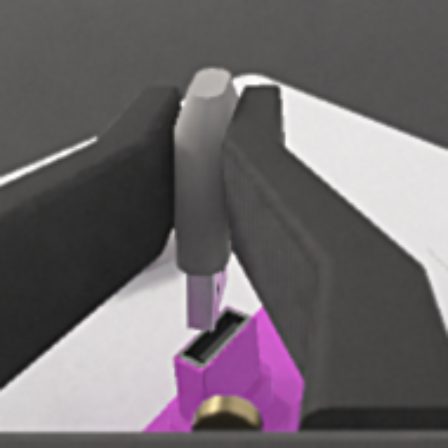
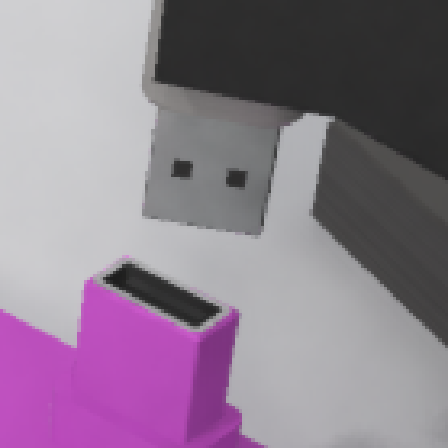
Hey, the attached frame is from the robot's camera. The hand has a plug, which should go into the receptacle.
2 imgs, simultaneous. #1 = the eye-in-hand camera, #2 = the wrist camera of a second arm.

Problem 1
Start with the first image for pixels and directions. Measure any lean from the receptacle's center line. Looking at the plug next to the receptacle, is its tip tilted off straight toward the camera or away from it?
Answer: Its tip is tilted off away from the camera.

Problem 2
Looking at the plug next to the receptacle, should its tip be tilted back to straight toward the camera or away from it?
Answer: Its tip should be tilted back toward the camera.

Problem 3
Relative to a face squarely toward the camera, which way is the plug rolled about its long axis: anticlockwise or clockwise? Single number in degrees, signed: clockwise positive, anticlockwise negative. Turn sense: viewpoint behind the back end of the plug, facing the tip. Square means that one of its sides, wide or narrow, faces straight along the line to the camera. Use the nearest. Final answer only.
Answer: 12

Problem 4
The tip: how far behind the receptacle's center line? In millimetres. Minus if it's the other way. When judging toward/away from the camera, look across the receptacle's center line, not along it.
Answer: -3

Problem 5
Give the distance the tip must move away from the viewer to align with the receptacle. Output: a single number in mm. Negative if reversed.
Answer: 3

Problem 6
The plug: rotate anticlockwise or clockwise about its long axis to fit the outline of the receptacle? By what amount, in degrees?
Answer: clockwise, 29 degrees

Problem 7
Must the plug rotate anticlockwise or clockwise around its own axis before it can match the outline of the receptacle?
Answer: clockwise

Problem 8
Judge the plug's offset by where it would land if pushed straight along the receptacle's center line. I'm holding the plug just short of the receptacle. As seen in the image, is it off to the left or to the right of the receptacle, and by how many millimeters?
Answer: To the left, 1 mm

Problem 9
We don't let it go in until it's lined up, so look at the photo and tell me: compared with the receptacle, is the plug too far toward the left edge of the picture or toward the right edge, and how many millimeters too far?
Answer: Toward the left edge, 1 mm

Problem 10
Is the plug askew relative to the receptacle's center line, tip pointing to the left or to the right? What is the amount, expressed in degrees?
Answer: left, 5 degrees

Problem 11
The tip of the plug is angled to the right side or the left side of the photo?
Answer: It is angled to the left side.
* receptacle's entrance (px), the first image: (215, 335)
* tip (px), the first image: (207, 304)
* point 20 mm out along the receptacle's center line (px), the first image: (205, 240)
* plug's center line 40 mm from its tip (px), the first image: (209, 94)
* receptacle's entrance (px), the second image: (161, 294)
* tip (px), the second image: (202, 218)
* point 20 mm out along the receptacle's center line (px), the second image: (186, 117)
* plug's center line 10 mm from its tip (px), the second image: (219, 122)
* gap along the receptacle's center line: 9 mm
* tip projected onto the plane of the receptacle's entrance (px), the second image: (190, 299)
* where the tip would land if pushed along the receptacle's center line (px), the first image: (212, 348)

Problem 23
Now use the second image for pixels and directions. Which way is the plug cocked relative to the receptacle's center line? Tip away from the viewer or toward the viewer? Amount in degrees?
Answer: toward, 6 degrees

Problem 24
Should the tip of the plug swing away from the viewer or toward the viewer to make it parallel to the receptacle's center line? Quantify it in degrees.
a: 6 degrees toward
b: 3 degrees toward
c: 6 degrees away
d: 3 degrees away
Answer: c
